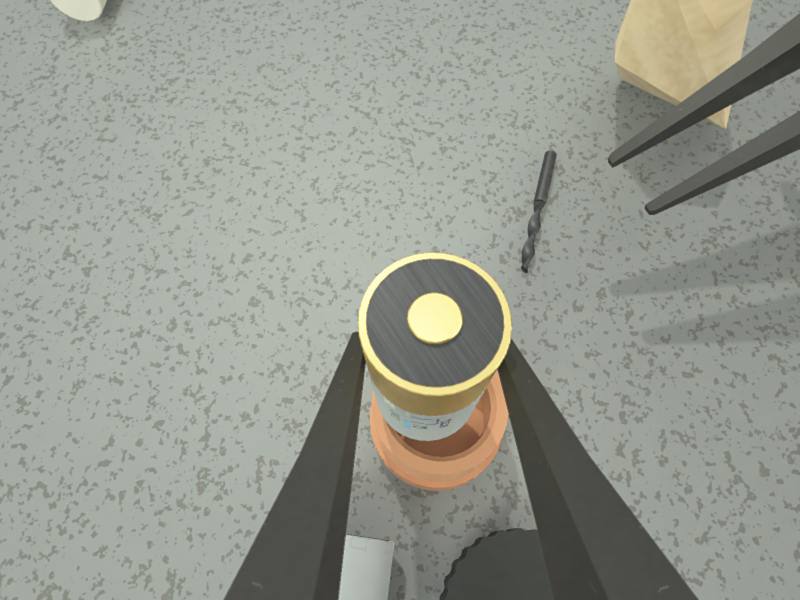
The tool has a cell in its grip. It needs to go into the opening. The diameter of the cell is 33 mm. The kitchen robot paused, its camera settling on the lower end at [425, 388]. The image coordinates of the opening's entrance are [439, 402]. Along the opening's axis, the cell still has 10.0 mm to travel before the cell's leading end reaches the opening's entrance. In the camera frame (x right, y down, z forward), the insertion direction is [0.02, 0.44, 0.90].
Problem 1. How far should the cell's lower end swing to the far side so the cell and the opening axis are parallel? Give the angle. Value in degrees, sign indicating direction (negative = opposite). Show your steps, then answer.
If it were straight, the cell would be seen about 16° from end-on
It's seen about 14° from end-on
Its top leans 16 - 14 = 2° to the near side, so its lower end points to the far side
Final answer: -2

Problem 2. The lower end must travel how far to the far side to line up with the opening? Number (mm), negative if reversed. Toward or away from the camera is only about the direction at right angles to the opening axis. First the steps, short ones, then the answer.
Lower end at [425, 388], opening at [439, 402]
Gap along the axis ≈ 10.0 mm
Pushed straight in, it lands at [424, 397]
Its miss has a component of 2.8 px to the far side
Scale that way ≈ 2.87 px/mm
Offset = 2.8 / 2.87 = 1.0 mm
Final answer: -1.0
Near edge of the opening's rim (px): [431, 454]
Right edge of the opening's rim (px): [491, 412]
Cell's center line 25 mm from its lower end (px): [428, 367]
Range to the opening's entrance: 17.6 cm
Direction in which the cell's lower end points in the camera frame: [0.02, 0.40, 0.92]
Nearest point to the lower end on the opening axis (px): [441, 394]
